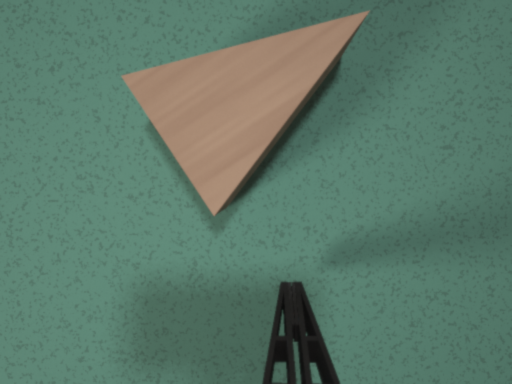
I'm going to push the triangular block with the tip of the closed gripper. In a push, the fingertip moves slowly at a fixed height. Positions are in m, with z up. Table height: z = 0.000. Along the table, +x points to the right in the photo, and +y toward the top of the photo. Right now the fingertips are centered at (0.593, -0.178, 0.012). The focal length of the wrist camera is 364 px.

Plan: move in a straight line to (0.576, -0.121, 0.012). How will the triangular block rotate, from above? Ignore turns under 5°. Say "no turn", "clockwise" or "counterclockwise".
clockwise

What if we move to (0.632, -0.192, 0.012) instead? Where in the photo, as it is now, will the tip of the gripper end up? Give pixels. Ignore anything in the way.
(403, 330)
